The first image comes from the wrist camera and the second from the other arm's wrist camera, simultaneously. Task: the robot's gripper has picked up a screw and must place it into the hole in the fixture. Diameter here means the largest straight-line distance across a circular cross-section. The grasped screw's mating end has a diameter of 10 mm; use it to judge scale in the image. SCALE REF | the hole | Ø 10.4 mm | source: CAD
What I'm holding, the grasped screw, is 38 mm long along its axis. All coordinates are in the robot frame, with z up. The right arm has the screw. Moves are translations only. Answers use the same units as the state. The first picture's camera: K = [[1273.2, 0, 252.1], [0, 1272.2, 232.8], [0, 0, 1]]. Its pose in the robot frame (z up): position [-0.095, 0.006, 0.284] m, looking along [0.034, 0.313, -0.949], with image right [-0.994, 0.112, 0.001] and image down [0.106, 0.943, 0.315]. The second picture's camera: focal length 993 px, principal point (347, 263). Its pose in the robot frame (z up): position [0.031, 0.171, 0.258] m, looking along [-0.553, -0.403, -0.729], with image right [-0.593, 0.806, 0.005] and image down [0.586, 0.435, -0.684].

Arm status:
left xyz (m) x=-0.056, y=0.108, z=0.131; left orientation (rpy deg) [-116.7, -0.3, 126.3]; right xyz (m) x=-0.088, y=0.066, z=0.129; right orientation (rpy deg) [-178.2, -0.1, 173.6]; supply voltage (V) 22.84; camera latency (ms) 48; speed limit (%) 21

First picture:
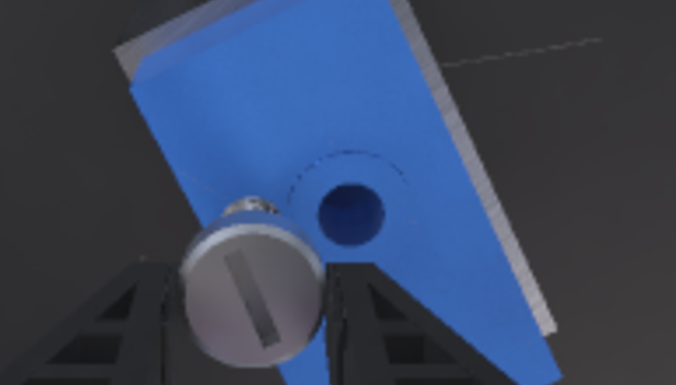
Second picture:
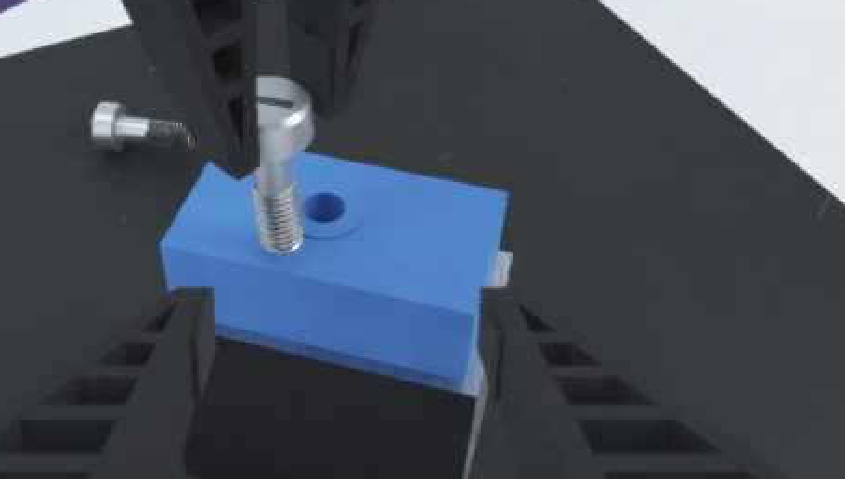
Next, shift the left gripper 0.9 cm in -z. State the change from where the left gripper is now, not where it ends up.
x=0.000, y=0.000, z=-0.009

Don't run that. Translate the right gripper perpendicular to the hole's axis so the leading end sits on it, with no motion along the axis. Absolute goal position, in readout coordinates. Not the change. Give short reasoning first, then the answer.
Now at x=-0.088, y=0.066, z=0.129
Move by x=-0.015, y=0.000, z=0.000
x: -0.088 - 0.015 = -0.103
y: 0.066 + 0.000 = 0.066
z: 0.129 + 0.000 = 0.129
Answer: x=-0.103, y=0.066, z=0.129
